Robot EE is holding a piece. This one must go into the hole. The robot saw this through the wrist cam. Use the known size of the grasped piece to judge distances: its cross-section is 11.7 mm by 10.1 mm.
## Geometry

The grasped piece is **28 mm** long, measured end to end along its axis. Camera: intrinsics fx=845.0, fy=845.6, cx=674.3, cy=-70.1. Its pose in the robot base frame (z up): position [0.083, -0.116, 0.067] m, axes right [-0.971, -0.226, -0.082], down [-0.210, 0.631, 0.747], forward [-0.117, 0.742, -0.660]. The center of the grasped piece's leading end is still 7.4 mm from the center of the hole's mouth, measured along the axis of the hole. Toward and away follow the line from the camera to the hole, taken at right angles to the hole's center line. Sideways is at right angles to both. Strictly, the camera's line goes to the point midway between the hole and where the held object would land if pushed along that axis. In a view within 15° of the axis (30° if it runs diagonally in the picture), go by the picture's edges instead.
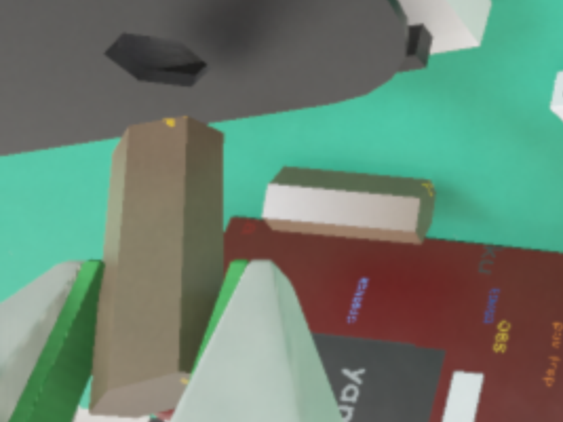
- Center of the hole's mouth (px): (158, 61)
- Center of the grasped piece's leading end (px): (169, 142)
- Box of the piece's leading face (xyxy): [114, 116, 221, 166]
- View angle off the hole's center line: 60.9 deg
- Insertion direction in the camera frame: [-0.01, -0.73, 0.68]
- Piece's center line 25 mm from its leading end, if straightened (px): (69, 370)
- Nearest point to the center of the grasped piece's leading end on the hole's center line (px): (132, 115)
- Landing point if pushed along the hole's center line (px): (192, 89)

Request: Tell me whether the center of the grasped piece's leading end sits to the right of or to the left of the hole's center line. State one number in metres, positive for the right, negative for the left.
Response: 0.0048

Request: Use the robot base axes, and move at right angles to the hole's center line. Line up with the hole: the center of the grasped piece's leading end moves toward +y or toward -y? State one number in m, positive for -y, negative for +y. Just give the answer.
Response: 0.0057

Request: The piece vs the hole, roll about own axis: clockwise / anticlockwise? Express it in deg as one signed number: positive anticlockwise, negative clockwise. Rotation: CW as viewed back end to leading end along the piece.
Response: 5.4

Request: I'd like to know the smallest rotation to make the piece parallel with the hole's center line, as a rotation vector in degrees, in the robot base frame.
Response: [-1, 18, 1]

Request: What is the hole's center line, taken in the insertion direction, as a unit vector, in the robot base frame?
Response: [0.09, 0.05, -1.00]

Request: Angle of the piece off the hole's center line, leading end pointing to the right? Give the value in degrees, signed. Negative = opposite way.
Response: -16.5

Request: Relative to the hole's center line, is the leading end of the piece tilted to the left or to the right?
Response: Left

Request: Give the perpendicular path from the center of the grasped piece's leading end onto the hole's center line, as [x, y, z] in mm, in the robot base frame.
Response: [2.9, -5.7, 0.0]

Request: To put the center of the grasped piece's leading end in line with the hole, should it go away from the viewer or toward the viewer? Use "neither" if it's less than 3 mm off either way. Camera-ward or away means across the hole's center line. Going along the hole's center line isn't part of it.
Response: Toward

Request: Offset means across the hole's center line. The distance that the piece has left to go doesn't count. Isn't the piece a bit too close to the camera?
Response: No

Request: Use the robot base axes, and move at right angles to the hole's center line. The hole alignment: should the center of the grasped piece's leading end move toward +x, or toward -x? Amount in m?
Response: +x, 0.0029 m
